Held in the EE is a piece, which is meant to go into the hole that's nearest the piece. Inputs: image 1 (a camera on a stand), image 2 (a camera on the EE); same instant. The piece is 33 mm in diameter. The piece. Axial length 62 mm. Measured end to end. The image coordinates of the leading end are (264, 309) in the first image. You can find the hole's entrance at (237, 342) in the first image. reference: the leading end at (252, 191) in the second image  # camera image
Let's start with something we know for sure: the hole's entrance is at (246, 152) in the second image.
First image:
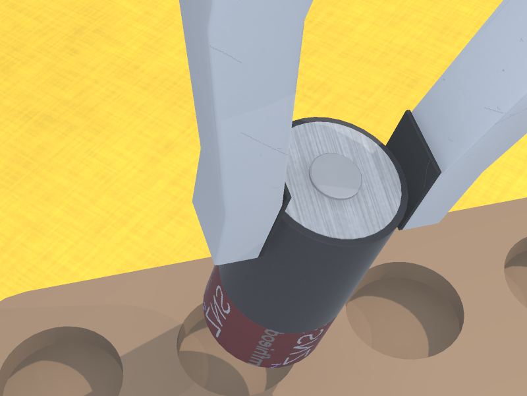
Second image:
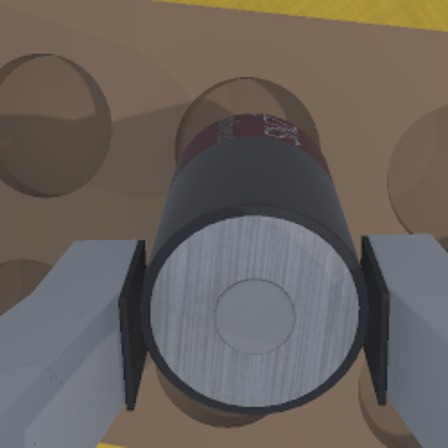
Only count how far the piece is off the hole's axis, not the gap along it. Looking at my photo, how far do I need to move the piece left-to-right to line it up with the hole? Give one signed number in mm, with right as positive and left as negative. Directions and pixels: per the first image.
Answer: -7 mm
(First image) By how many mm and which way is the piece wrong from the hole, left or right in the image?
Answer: 7 mm right
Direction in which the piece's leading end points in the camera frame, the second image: [-0.02, -0.33, 0.94]
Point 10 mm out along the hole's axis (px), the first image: (237, 322)
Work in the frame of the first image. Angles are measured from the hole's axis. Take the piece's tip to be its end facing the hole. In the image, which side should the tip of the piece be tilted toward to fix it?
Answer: Right
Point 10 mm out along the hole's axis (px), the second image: (238, 154)
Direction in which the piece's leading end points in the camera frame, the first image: [-0.24, 0.55, 0.80]
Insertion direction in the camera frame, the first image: [-0.01, 0.66, 0.75]
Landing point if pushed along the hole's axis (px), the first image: (263, 356)
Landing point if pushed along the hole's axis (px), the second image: (269, 182)
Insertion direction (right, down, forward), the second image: [0.16, -0.14, 0.98]
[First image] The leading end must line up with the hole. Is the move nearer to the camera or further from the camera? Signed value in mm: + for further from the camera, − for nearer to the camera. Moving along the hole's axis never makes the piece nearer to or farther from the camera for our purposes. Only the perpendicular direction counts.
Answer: 5
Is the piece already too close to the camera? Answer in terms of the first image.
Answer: Yes
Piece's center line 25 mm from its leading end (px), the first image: (289, 262)
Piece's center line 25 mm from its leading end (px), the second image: (253, 231)
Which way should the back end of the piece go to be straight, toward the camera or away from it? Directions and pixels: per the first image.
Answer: Away from the camera, by 7°.
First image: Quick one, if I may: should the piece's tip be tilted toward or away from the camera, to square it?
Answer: Toward
